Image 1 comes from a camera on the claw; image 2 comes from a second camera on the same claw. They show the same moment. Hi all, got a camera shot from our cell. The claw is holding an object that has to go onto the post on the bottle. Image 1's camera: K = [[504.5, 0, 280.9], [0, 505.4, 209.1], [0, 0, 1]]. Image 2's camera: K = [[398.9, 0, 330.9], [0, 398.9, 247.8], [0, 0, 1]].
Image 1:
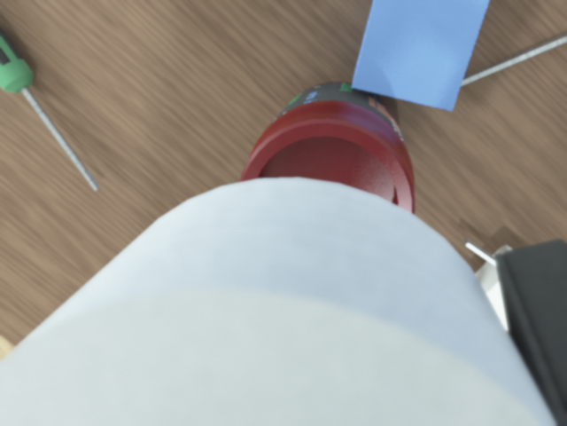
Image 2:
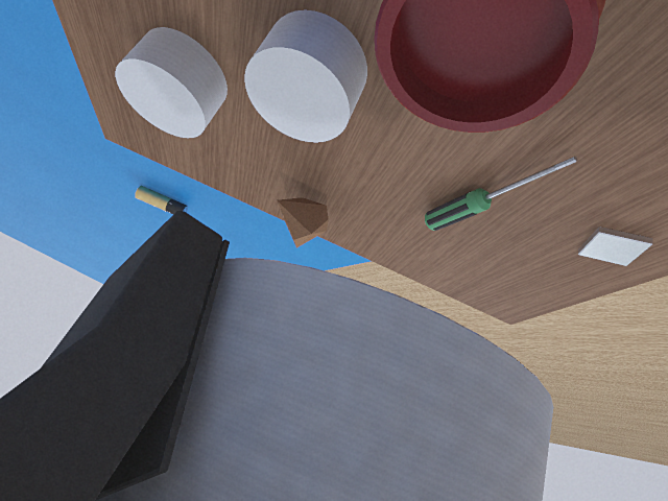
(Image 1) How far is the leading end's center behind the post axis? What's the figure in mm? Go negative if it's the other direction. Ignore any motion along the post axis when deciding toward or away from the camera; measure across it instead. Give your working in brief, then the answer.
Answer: Image 1: leading end at [292, 371], post at [323, 208]
Image 2: leading end at [357, 352], post at [473, 54]
Let g be the gap along the axis, d the offset away from image 1's camera, and s the offset to the right in image 1
s ≈ 0.2 mm
In image 1 it looks 22.8 mm out along the axis: 0.35 g + 0.94 d = 22.8
In image 2 it looks 44.2 mm out along the axis: 0.55 g - 0.19 d - 0.81 s = 44.2
Solving: g = 78.9 mm, d = -5.1 mm
So: -5.1
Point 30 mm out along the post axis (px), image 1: [314, 253]
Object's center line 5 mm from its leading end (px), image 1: [287, 395]
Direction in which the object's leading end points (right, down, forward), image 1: [0.14, -0.31, 0.94]
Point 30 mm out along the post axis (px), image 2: [449, 141]
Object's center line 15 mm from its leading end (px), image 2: [322, 450]
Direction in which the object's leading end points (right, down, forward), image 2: [0.37, -0.82, 0.44]
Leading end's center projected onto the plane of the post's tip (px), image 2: [453, 54]
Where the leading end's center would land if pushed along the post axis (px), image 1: [327, 193]
